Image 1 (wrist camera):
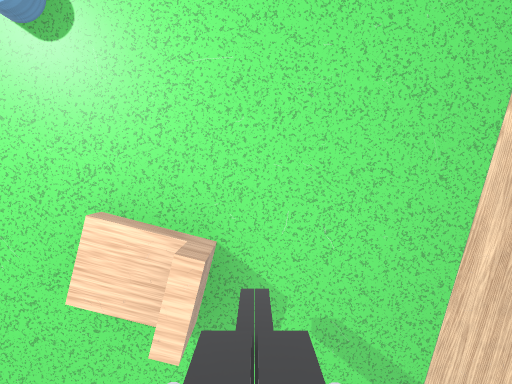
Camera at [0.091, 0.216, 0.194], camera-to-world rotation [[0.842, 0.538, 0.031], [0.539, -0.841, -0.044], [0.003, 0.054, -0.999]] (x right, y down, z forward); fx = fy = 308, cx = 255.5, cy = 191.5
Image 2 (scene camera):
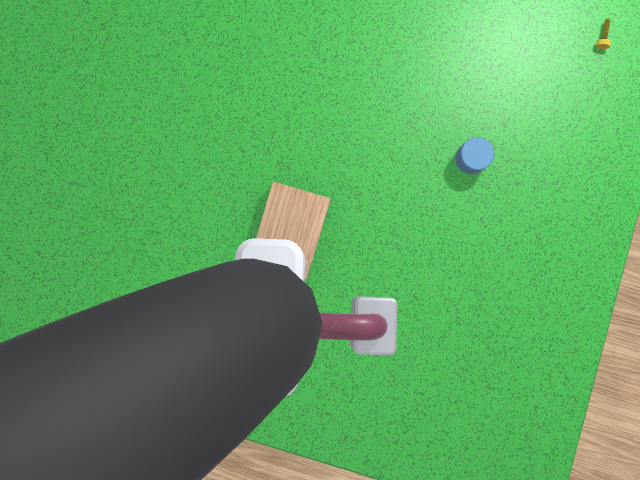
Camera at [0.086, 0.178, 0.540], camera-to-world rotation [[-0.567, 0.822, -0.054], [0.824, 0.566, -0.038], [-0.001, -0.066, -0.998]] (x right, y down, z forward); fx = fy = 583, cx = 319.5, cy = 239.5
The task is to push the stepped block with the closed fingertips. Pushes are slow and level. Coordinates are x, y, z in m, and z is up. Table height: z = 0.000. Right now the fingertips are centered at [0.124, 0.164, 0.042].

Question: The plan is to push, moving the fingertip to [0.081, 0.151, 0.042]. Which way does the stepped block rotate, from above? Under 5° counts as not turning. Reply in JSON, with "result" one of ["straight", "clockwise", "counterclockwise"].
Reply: {"result": "counterclockwise"}
